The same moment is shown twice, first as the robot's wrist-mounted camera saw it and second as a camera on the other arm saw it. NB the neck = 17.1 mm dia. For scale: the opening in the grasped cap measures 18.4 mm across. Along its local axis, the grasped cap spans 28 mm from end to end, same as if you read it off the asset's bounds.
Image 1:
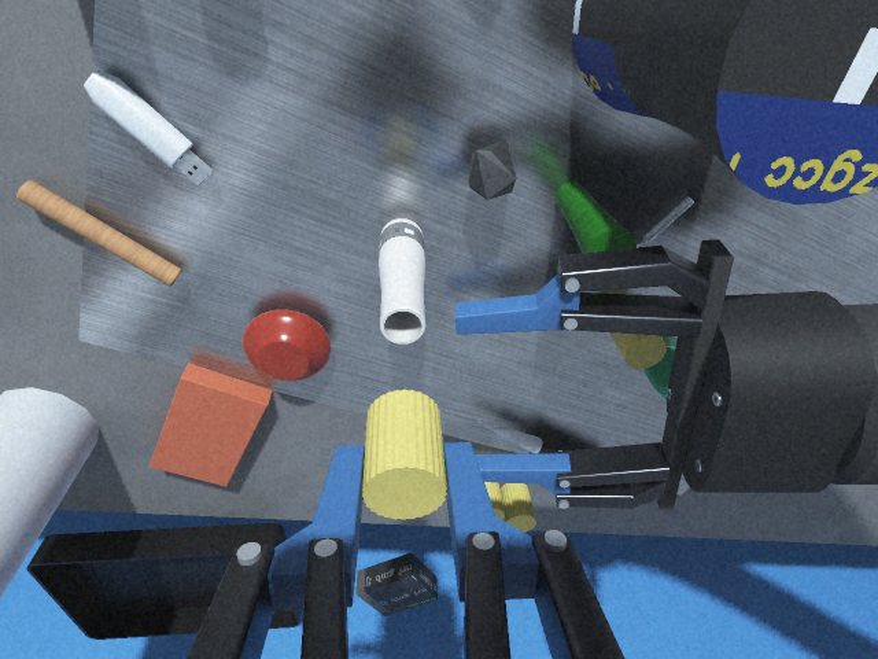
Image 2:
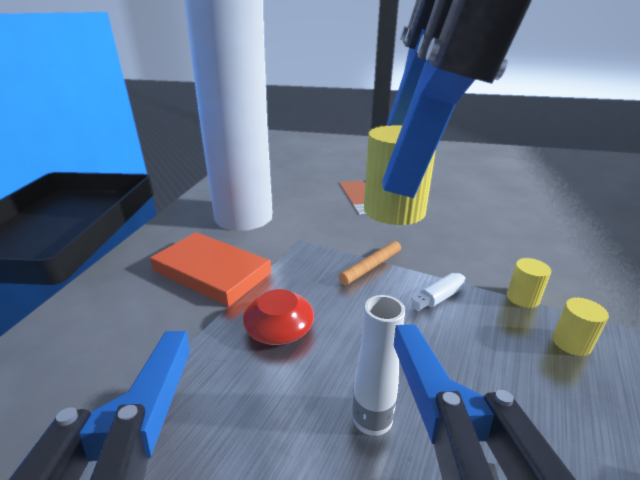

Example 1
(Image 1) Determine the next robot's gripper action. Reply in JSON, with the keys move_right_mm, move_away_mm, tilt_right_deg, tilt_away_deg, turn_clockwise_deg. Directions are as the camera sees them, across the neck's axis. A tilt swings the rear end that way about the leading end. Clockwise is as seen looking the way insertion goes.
{"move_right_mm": 0.1, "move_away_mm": -0.4, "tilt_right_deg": 0, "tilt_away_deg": 0, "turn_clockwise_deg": 0}
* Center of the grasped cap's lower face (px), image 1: [403, 416]
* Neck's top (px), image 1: [402, 326]
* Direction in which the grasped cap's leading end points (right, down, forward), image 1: [-0.06, -0.59, 0.80]
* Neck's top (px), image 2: [384, 307]
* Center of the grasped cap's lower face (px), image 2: [394, 210]
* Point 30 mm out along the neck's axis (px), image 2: [391, 247]
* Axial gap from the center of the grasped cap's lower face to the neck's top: 46 mm
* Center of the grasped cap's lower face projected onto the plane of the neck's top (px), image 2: [383, 307]
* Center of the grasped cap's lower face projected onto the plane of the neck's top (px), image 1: [402, 327]
